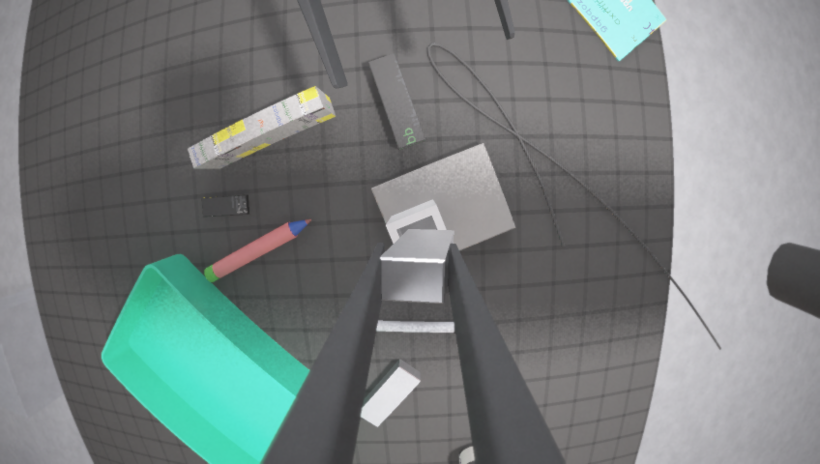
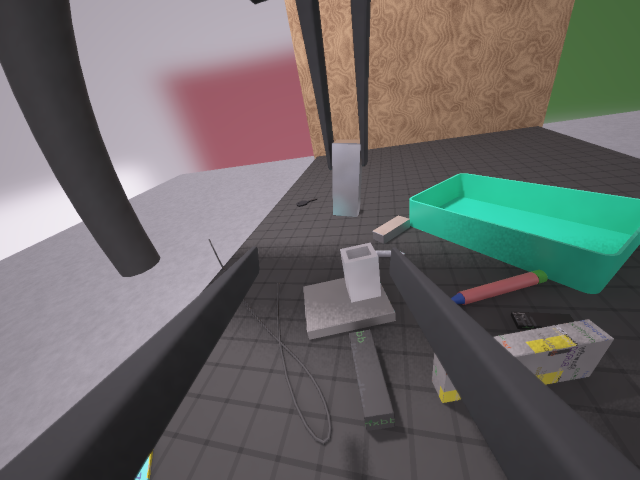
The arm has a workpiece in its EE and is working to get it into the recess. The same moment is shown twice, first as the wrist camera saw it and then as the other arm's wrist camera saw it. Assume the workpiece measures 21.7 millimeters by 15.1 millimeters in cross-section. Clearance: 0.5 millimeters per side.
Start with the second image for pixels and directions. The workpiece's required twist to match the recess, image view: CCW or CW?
CCW

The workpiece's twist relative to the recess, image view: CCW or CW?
CW

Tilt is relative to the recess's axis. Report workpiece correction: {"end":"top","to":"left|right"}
{"end":"top","to":"left"}
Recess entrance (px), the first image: (419, 234)
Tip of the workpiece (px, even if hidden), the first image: (431, 244)
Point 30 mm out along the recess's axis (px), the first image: (419, 243)
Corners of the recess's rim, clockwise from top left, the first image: (396, 229), (431, 215), (441, 240), (406, 254)
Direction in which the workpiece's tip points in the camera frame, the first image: [0.16, -0.16, 0.97]
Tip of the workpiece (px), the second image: (346, 213)
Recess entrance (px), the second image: (358, 252)
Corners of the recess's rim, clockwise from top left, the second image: (345, 250), (367, 245), (371, 254), (348, 259)
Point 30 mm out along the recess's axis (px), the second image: (354, 226)
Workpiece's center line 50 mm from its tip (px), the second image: (347, 156)
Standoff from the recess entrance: 45 mm
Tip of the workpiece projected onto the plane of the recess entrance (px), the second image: (352, 253)
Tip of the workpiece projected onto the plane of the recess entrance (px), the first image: (428, 231)

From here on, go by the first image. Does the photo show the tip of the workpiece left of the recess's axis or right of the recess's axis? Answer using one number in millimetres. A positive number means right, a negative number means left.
+6

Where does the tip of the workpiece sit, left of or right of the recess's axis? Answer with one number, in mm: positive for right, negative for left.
+6
